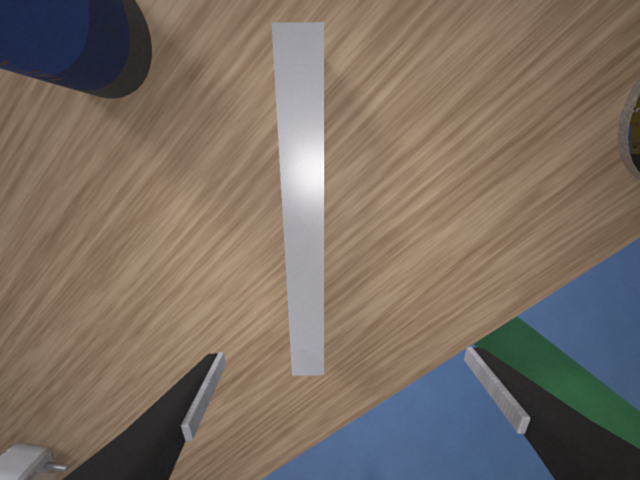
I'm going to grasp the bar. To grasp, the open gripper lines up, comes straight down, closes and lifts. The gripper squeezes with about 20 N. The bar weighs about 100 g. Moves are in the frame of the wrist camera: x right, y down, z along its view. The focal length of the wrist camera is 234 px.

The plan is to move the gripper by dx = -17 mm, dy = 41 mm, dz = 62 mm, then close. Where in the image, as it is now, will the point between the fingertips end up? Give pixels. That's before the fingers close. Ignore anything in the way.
(310, 371)

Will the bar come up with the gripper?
No.

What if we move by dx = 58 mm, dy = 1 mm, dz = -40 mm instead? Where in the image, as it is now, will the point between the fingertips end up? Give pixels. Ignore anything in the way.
(583, 432)

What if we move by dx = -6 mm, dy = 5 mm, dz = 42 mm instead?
(327, 329)

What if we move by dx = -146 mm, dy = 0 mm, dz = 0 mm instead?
(7, 355)

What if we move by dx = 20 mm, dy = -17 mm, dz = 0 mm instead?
(391, 317)

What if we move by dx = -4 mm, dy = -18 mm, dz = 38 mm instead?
(330, 293)

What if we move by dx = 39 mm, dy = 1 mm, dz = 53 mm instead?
(395, 316)

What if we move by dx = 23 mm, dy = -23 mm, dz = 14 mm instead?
(388, 294)
